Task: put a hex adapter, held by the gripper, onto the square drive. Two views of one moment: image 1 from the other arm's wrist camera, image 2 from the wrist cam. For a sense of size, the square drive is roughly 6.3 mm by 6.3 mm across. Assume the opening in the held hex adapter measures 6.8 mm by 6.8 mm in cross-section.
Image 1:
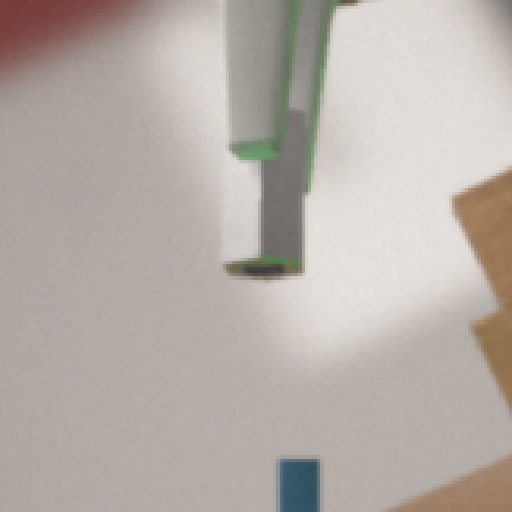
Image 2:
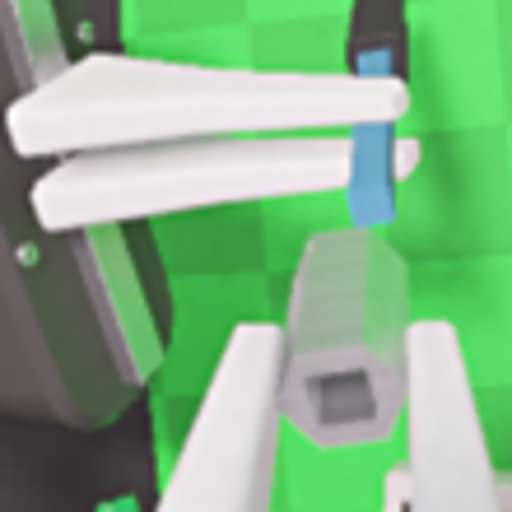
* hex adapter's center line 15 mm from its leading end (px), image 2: [345, 337]
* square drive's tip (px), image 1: [299, 458]
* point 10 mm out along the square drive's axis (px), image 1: [298, 394]
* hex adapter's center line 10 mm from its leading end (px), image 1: [265, 211]
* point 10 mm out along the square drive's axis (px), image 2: [369, 236]
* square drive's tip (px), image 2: [370, 205]
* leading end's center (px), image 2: [350, 272]
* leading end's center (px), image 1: [263, 270]
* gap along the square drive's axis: 29.8 mm
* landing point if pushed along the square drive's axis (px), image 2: [357, 173]
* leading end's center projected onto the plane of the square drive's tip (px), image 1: [262, 458]
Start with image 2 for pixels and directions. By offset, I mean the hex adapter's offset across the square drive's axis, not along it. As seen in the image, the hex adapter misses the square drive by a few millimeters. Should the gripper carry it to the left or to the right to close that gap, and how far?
To the right, 2.2 mm
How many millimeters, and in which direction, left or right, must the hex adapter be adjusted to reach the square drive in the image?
2.2 mm, right
